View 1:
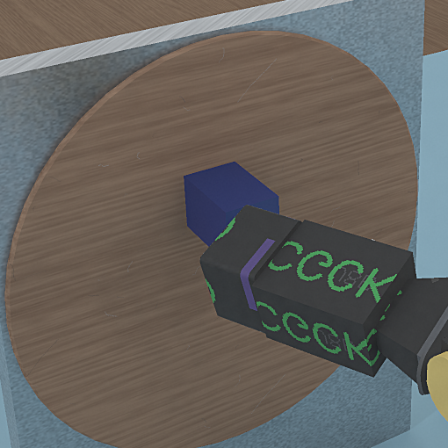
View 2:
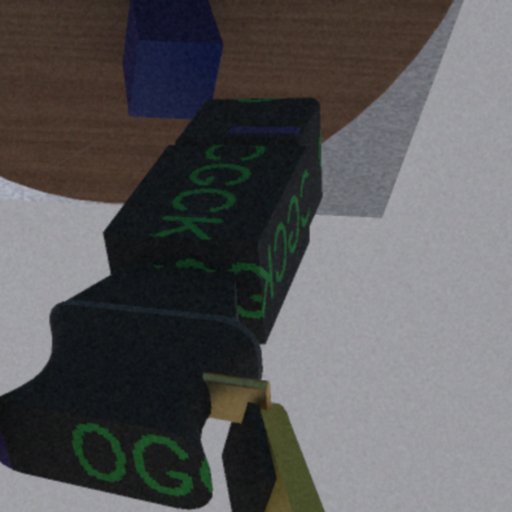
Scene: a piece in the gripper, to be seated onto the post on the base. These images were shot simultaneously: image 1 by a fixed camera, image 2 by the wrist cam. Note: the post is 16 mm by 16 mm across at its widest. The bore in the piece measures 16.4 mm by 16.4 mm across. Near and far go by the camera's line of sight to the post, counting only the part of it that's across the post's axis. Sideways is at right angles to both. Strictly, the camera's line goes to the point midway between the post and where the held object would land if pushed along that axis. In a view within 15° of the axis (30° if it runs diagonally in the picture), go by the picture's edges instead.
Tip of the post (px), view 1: [253, 230]
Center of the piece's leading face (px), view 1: [232, 260]
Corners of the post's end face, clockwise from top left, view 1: [225, 212], [278, 196], [280, 247], [228, 265]
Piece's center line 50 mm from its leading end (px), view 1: [413, 321]
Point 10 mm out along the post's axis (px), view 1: [272, 247]
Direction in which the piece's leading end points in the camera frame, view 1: [-0.84, -0.21, 0.50]
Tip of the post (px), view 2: [174, 81]
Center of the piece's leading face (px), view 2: [263, 151]
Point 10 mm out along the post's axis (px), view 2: [180, 105]
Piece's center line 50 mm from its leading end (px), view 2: [172, 307]
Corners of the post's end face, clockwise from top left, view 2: [139, 40], [223, 44], [208, 120], [129, 116]
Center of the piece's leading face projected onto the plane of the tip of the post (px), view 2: [247, 107]
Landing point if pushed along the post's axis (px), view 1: [201, 230]
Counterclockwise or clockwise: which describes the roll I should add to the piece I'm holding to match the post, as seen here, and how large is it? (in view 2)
Clockwise, 16°.
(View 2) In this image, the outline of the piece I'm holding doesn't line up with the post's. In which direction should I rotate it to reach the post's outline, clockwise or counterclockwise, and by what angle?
Clockwise, 16°.
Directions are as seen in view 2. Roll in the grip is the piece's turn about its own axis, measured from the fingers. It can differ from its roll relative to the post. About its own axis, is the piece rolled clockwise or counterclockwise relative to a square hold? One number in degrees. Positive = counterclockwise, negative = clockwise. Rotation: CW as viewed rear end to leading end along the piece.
16
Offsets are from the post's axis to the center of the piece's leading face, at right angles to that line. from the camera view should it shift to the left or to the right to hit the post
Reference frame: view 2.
to the left
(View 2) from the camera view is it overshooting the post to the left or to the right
to the right
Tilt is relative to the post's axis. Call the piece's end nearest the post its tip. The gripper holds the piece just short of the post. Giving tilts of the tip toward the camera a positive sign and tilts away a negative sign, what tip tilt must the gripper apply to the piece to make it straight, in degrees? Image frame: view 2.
+10°
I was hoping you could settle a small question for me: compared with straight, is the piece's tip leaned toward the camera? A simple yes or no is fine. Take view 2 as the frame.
No
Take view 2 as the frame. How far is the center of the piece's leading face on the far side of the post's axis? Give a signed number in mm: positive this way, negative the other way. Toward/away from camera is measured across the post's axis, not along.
10.7
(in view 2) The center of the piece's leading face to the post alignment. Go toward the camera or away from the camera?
Toward
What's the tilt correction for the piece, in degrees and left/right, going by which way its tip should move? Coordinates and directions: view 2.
23° left
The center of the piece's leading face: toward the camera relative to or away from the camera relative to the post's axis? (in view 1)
Toward
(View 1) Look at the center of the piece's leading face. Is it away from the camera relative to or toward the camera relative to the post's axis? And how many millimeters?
Toward, 13.2 mm
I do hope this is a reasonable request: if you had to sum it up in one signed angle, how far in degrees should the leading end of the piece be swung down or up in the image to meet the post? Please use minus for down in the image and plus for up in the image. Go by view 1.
+20°
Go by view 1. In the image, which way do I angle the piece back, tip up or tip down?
Tip up
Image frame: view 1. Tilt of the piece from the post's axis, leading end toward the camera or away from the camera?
Toward
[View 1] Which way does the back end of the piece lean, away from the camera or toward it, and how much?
Away from the camera, 15 degrees.
